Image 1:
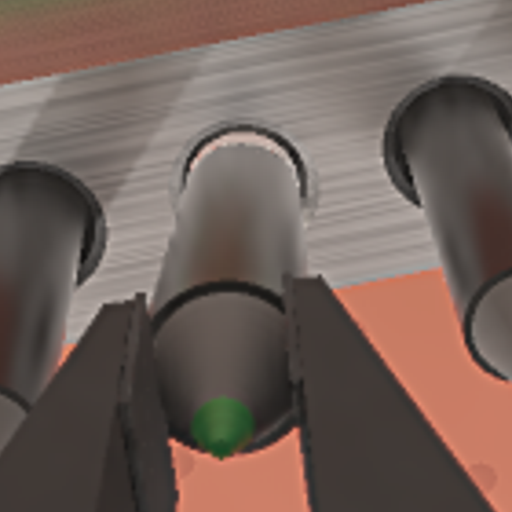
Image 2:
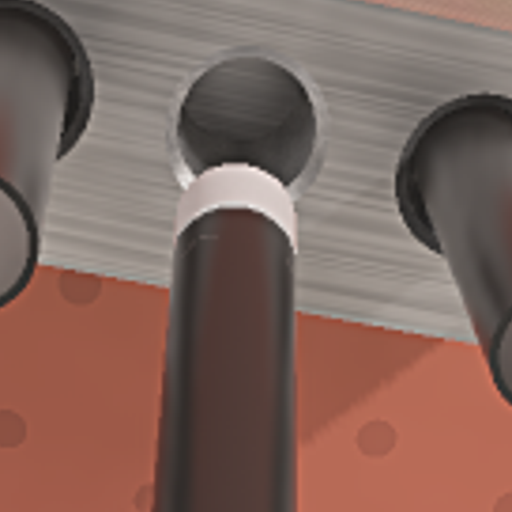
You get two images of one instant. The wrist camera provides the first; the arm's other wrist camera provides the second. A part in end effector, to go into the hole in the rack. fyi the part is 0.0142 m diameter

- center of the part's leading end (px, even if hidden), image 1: (243, 186)
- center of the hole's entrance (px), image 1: (245, 188)
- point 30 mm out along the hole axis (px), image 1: (249, 277)
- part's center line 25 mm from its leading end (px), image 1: (240, 223)
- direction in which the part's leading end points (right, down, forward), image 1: [-0.12, -0.20, 0.97]
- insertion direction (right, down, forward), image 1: [-0.14, -0.39, 0.91]
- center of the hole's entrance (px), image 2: (247, 133)
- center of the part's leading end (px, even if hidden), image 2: (235, 216)
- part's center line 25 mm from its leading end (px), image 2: (231, 333)
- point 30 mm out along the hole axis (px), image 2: (257, 209)
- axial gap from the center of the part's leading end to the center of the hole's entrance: 15 mm
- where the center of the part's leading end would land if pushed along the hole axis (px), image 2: (231, 179)
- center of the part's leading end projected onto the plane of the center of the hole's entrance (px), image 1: (241, 148)
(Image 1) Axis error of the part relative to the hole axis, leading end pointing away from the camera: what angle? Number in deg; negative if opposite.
11
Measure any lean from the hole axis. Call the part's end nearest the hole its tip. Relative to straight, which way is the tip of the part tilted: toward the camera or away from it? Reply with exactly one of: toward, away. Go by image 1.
away
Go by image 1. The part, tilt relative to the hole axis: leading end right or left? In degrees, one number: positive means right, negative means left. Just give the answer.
1
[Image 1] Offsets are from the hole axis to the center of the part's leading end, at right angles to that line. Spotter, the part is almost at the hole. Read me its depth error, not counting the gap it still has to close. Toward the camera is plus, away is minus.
+6 mm
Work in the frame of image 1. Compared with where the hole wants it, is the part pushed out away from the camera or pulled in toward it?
Pulled in
